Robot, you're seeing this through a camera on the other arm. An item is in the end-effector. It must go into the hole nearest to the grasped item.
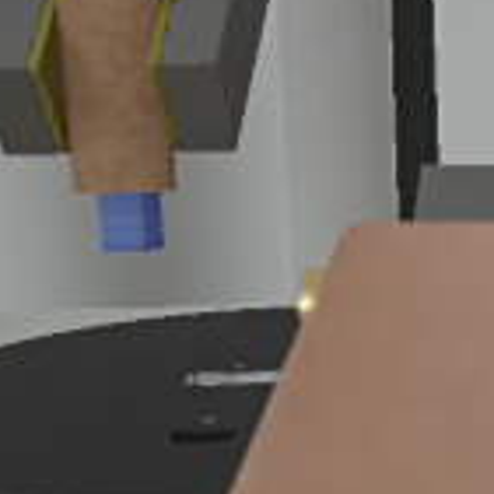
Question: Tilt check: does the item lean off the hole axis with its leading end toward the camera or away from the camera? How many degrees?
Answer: 2 deg toward
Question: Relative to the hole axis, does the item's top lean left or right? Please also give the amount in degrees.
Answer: 0 deg
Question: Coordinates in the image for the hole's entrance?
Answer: x=202, y=435
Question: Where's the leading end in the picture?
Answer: x=129, y=250
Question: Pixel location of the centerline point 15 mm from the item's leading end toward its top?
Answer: x=119, y=122
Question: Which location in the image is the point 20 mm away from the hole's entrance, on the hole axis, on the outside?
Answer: x=190, y=274
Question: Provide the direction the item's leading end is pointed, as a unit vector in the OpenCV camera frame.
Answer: [0.03, 0.97, 0.23]
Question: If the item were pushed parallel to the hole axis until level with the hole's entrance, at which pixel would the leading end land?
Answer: x=146, y=438
